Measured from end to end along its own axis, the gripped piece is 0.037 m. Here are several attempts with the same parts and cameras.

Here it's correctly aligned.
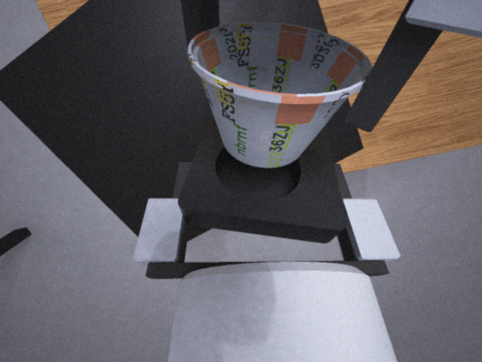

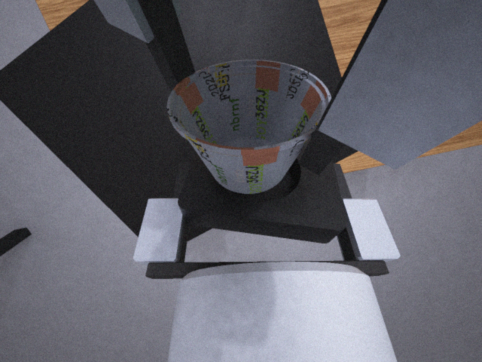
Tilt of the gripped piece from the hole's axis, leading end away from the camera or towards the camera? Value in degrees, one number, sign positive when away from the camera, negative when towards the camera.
1
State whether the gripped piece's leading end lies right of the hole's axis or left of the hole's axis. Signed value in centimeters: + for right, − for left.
-0.53
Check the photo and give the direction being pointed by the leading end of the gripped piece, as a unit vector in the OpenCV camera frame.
[0.04, 0.60, 0.80]

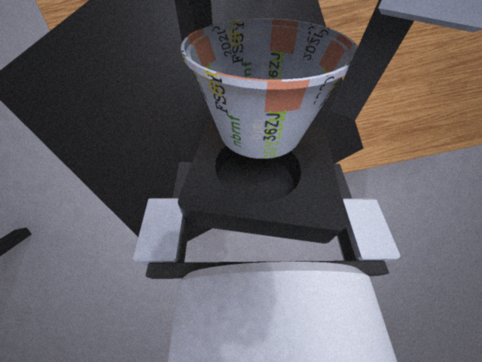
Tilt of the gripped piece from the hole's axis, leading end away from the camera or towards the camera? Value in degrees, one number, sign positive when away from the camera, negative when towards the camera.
0
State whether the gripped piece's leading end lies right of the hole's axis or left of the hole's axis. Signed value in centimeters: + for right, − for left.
-0.19
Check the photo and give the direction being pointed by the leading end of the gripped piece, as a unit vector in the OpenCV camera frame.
[0.01, 0.62, 0.78]

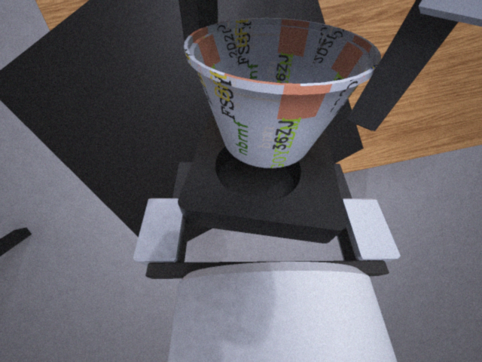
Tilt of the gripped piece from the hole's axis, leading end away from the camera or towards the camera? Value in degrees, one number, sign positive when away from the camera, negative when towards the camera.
-1
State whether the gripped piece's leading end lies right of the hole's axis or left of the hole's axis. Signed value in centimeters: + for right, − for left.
0.13
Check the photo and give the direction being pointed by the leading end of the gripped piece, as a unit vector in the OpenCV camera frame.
[-0.01, 0.63, 0.78]

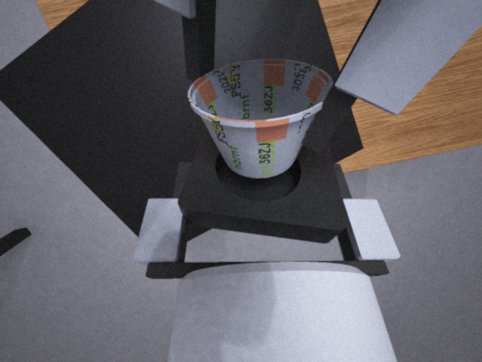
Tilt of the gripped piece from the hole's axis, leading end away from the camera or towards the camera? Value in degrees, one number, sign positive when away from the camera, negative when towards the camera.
-3
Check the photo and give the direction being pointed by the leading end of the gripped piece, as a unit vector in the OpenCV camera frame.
[0.09, 0.67, 0.74]

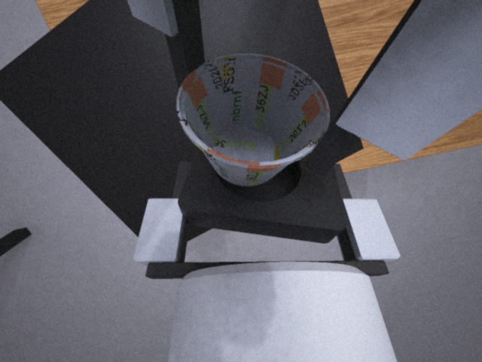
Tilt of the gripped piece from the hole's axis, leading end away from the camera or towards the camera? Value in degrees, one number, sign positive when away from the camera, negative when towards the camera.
11
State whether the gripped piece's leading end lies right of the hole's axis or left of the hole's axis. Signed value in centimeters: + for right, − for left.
-0.74
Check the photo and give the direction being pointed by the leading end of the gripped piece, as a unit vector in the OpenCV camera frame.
[-0.06, 0.44, 0.89]

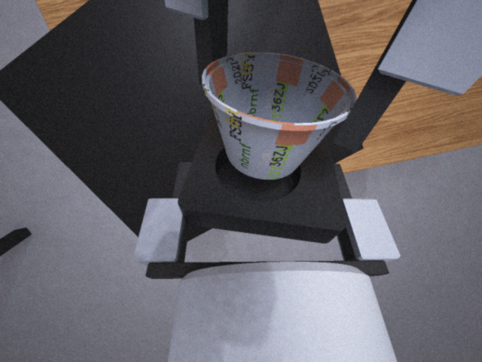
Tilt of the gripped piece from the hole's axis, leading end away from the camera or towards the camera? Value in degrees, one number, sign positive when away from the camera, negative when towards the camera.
-2
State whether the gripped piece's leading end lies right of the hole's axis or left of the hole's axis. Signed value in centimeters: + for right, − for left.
0.13
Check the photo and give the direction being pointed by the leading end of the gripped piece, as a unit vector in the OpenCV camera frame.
[-0.08, 0.63, 0.77]

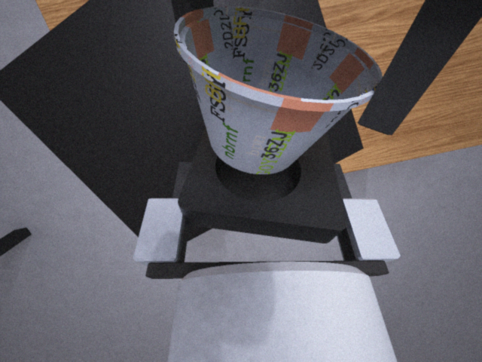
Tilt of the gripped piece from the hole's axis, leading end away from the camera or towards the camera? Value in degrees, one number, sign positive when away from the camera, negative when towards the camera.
1
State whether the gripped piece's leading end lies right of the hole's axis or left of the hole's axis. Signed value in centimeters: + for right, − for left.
-0.37
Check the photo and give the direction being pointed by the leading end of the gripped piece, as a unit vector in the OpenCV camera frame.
[-0.15, 0.58, 0.80]
